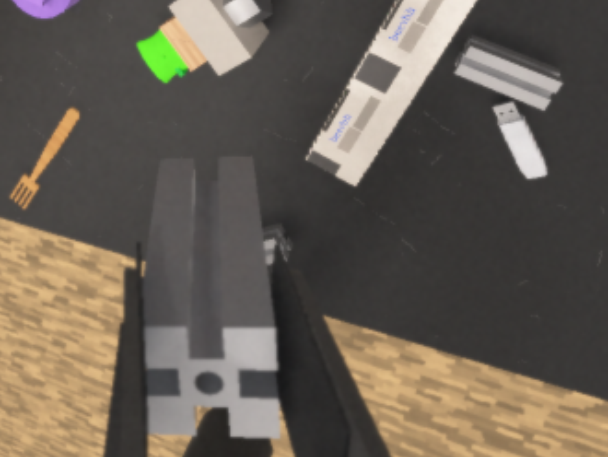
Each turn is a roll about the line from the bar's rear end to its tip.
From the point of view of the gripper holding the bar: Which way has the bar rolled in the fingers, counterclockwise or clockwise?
Counterclockwise
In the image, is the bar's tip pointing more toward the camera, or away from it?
Away
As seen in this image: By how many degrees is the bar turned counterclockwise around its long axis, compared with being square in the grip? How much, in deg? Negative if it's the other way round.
7
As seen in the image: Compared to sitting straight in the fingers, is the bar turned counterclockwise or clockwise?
Counterclockwise
